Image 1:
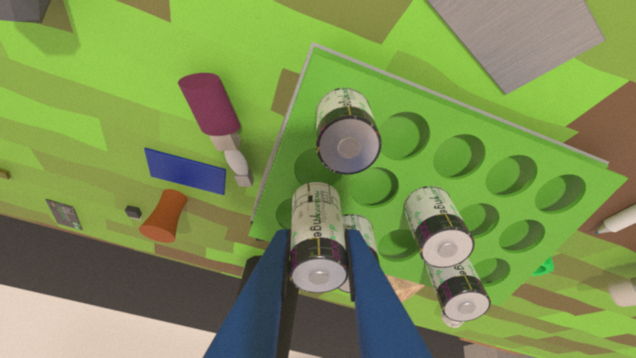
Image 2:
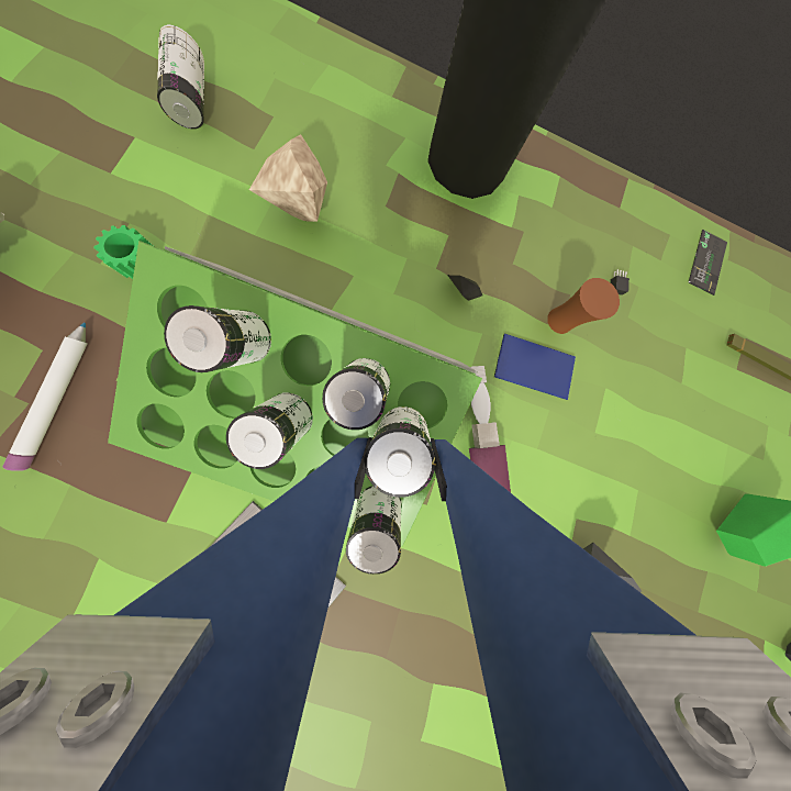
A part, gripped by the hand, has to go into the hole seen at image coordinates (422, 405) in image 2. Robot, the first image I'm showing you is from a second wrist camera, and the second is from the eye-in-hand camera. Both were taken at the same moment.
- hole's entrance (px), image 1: (298, 215)
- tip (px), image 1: (315, 200)
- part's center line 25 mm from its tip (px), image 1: (317, 233)
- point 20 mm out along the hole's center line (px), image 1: (296, 239)
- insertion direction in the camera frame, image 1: [0.00, -0.52, 0.85]
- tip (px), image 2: (403, 430)
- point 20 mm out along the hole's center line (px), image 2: (425, 417)
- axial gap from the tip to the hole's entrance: 2.8 mm
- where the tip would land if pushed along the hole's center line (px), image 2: (403, 428)
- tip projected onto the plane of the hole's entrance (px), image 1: (316, 197)
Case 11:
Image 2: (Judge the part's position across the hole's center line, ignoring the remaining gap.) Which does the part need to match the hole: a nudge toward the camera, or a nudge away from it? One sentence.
It needs a nudge toward the camera.
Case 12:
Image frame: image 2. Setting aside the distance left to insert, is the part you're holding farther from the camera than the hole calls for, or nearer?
Farther
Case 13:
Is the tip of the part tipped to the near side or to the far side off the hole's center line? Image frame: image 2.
far side
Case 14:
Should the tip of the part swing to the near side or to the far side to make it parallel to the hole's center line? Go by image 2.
near side
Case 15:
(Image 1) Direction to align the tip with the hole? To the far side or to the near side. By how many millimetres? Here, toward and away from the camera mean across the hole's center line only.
far side, 13.7 mm
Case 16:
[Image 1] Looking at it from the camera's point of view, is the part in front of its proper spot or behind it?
front
